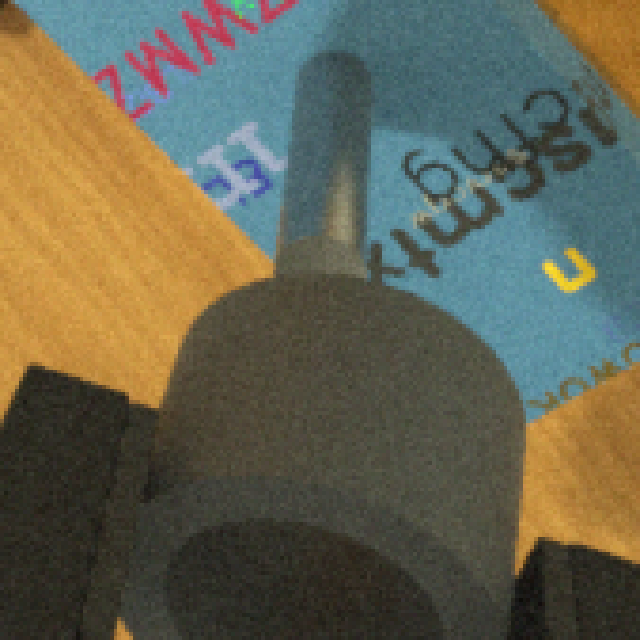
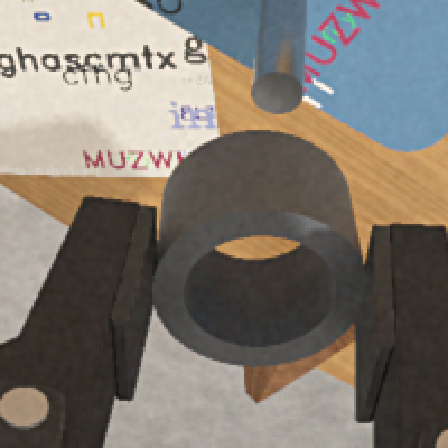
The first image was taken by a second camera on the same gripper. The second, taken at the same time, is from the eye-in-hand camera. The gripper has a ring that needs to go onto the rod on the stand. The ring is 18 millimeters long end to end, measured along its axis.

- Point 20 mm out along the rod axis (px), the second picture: (269, 182)
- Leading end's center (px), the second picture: (256, 208)
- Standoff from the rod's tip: 20.3 mm
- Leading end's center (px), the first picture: (347, 405)
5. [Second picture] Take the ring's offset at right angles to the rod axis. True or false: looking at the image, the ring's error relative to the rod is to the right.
False
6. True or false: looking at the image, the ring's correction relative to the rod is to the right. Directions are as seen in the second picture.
True
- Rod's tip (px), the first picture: (320, 274)
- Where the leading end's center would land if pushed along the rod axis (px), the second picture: (265, 117)
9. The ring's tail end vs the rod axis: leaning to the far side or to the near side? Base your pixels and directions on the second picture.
Near side
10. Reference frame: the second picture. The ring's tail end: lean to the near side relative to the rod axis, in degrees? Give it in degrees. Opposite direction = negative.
+8
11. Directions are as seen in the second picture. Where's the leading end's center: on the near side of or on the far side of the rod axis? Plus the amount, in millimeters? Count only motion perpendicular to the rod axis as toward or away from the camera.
4.8 mm to the far side
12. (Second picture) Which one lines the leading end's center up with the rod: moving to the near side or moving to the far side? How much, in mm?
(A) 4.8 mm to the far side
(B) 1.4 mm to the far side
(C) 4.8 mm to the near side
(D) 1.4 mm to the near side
C
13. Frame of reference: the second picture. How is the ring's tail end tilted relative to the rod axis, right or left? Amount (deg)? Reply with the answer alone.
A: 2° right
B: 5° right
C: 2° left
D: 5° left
B
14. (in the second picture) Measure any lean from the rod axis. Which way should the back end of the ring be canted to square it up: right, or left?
It should be canted left.
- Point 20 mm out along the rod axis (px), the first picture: (307, 442)
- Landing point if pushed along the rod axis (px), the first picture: (354, 236)
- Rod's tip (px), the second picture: (277, 93)
